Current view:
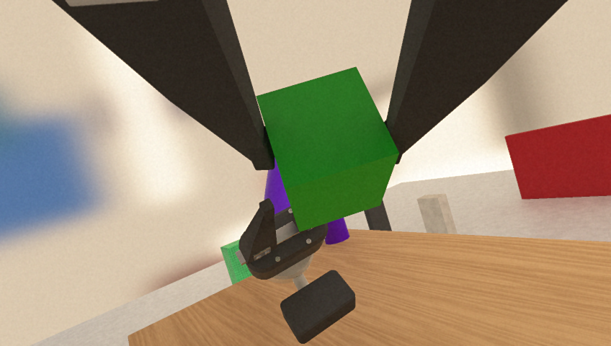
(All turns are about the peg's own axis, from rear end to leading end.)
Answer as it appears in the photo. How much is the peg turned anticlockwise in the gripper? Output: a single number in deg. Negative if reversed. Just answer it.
16.7
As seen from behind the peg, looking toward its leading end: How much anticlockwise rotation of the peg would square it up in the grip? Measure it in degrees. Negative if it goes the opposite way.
-16.7
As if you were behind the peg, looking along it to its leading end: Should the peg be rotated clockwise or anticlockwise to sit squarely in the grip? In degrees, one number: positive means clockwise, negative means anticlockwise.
16.7
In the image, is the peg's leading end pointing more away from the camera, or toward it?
Away
